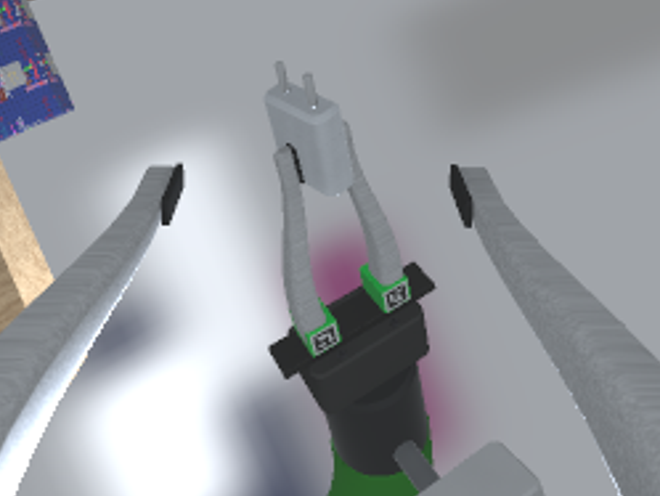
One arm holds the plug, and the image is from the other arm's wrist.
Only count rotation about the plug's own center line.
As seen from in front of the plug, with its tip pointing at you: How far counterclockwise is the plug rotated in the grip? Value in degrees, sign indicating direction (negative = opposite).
14
